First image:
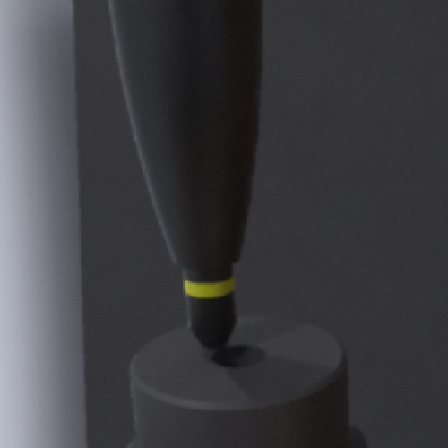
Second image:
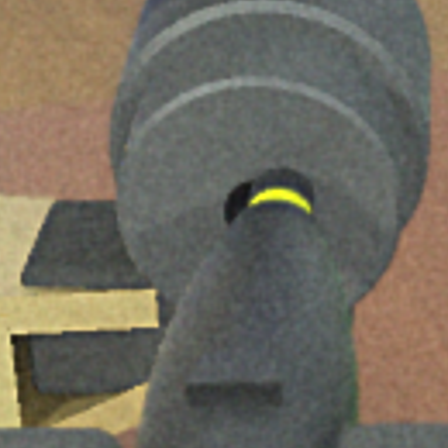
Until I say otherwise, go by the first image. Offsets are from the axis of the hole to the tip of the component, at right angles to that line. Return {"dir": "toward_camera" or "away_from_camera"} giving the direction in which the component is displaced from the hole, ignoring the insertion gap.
{"dir": "away_from_camera"}

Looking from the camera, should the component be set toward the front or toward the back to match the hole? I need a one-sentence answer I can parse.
It should be set toward the front.

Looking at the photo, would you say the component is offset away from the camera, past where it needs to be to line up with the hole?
Yes

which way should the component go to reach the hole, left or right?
right

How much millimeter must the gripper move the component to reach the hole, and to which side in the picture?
1.9 mm to the right
